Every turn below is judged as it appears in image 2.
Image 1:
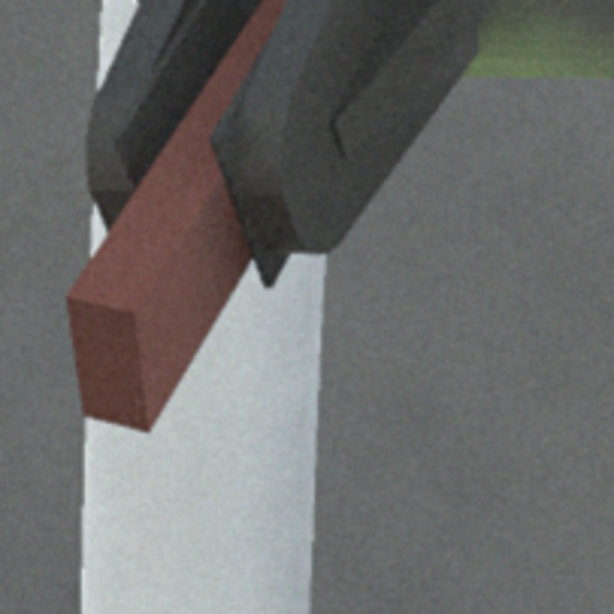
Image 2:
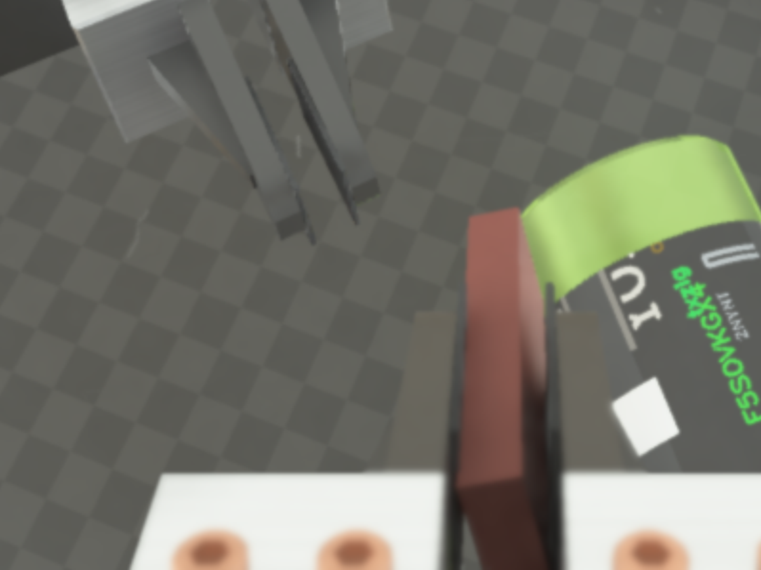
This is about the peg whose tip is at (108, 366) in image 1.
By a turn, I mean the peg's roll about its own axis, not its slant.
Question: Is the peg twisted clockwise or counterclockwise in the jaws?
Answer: Counterclockwise
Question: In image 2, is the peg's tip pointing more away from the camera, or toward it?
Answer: Away
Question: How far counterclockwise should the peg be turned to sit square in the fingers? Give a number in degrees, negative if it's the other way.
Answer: -13
